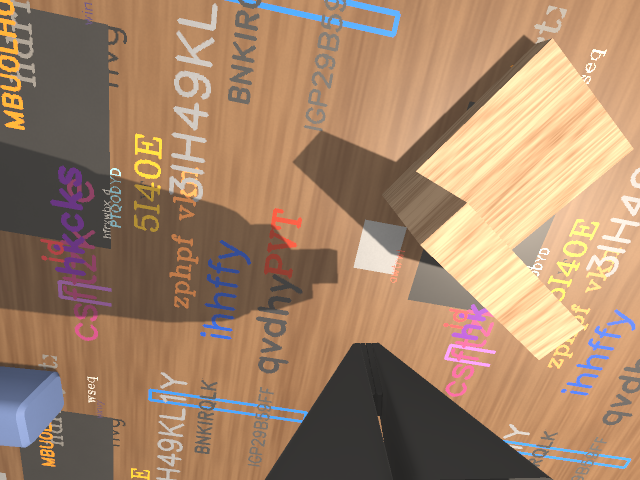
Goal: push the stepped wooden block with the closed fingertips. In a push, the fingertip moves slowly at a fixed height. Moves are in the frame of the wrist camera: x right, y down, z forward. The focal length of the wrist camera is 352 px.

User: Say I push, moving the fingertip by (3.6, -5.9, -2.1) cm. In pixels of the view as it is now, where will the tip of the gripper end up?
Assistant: (490, 184)

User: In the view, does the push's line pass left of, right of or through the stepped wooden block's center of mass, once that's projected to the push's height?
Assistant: Left of it

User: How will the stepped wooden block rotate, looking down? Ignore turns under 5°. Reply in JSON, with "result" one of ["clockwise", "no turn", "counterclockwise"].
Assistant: {"result": "clockwise"}

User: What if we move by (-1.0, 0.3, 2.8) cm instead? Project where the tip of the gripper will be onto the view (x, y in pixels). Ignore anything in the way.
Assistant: (335, 340)

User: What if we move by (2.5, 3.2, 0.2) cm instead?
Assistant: (431, 435)
